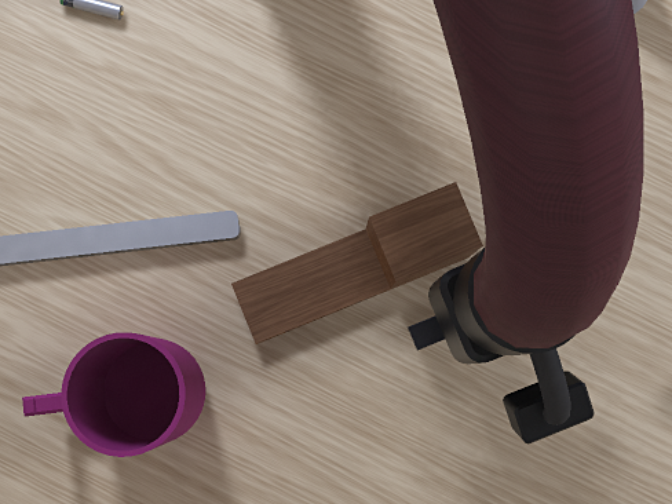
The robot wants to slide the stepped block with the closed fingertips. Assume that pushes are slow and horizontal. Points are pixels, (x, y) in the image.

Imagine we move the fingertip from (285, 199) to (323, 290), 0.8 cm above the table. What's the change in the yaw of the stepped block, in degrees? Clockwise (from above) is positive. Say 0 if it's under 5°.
-27
